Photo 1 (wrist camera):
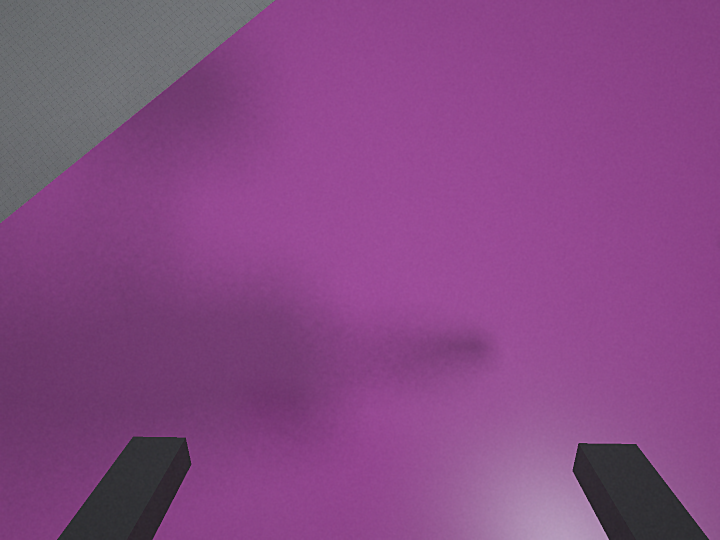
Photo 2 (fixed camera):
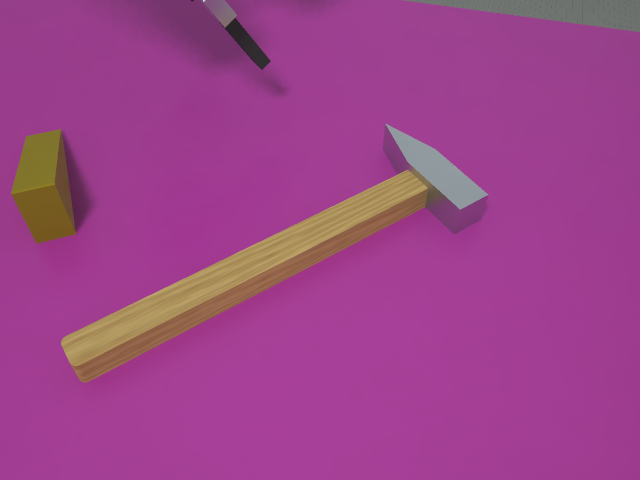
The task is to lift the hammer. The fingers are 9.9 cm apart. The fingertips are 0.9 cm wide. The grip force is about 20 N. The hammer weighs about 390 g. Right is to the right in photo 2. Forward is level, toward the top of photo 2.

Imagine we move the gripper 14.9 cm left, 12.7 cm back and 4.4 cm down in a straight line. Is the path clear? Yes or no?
No
